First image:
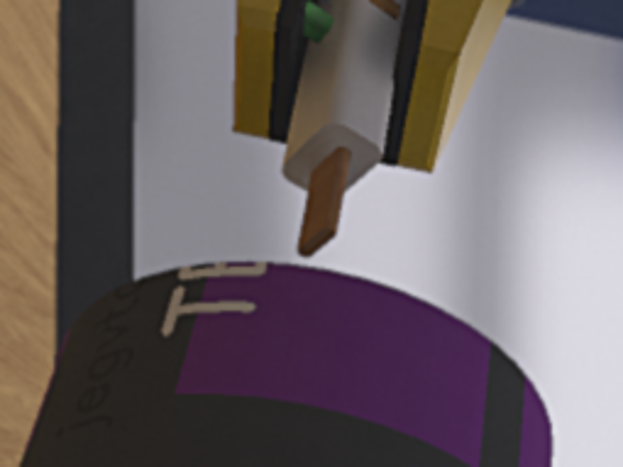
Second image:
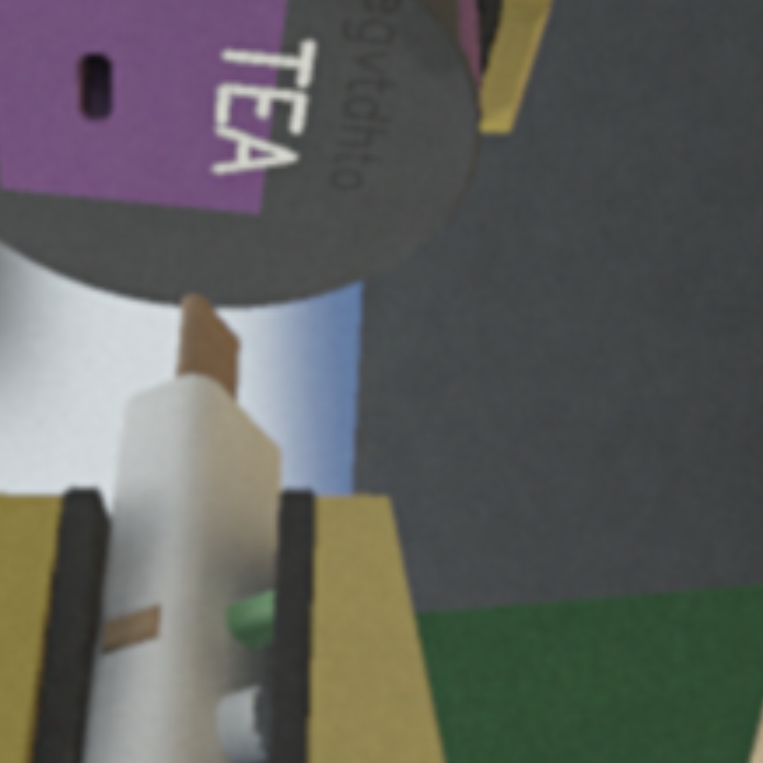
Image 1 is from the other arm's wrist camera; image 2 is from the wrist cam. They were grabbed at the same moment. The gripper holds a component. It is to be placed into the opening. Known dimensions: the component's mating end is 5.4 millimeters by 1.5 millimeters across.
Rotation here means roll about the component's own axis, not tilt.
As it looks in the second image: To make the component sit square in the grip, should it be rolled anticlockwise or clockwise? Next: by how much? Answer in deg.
Clockwise, 28.9 degrees
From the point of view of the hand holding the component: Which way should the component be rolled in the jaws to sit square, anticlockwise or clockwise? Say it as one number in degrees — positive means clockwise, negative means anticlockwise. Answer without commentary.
+28.9
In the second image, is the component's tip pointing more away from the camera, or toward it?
Away
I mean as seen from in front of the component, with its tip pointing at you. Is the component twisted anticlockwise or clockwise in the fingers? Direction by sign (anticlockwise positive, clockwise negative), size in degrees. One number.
-28.9
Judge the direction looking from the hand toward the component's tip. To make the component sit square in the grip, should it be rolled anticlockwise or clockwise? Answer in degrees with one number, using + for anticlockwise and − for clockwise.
-28.9
